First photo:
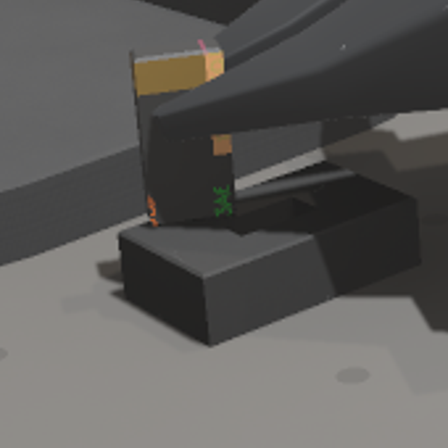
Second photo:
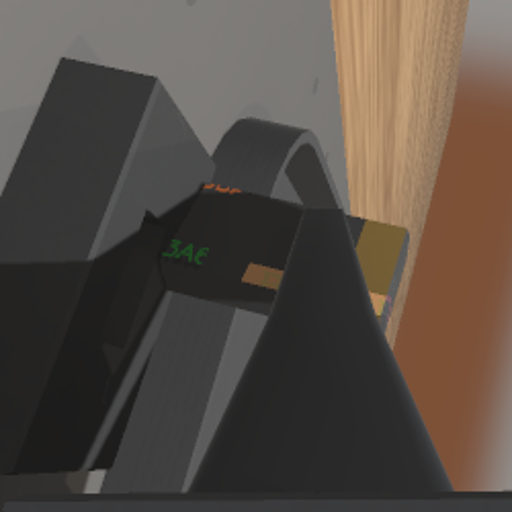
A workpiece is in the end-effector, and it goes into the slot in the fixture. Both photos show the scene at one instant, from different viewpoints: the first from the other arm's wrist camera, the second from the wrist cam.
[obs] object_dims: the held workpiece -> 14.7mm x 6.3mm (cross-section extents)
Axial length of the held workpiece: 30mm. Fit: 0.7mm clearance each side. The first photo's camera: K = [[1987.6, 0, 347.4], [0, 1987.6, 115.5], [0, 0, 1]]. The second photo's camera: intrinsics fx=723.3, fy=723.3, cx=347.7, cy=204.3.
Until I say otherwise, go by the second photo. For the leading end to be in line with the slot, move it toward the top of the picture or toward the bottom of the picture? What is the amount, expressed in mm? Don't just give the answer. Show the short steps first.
Leading end at (183, 234), slot at (135, 280)
Gap along the axis ≈ 0.2 mm
Pushed straight in, it lands at (182, 233)
Its miss has a component of 56.2 px toward the top of the picture
Scale that way ≈ 7.83 px/mm
Offset = 56.2 / 7.83 = 7.2 mm
Final answer: Down, 7.2 mm
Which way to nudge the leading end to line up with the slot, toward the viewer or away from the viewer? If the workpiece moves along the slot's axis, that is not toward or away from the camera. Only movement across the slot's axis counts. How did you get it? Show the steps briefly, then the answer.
The second photo: leading end at (183, 234), slot at (135, 280)
The first photo: leading end at (192, 215), slot at (267, 216)
Let g be the gap along the axis, d the offset away from the second photo's camera, and s the offset downward in the second photo
s ≈ -7.2 mm
In the second photo it looks 4.4 mm out along the axis: 0.92 g + 0.4 d + 0.02 s = 4.4
In the first photo it looks -12.7 mm across the axis (right is positive): -0.69 d + 0.73 s = -12.7
Solving: g = 0.2 mm, d = 10.8 mm
Final answer: Toward
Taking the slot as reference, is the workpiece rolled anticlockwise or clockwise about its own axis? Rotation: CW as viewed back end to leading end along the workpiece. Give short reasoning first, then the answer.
Across its leading end, its midline runs from (161, 271) to (203, 200)
Matched to the slot, that would run from (167, 281) to (199, 189)
So it's rolled about 25° clockwise
Final answer: Clockwise
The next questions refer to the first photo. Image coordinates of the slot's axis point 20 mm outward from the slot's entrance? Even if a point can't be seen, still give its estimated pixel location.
(257, 104)
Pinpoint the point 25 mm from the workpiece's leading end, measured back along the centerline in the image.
(178, 76)
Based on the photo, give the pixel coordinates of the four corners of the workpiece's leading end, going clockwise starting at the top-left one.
(150, 215), (228, 203), (233, 215), (154, 226)
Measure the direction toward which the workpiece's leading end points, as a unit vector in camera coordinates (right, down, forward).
[0.06, 0.93, 0.35]
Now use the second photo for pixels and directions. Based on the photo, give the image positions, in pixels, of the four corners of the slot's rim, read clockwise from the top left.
(146, 208), (167, 227), (123, 349), (98, 340)
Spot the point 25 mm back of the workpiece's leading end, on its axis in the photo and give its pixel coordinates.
(360, 276)
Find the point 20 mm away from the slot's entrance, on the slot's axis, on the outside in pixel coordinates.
(292, 320)
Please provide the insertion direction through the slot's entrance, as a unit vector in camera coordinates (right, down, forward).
[-0.96, -0.22, 0.15]
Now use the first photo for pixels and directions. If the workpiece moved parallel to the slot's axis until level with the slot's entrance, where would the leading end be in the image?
(192, 216)
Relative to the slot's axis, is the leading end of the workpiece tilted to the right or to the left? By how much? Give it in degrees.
0 degrees
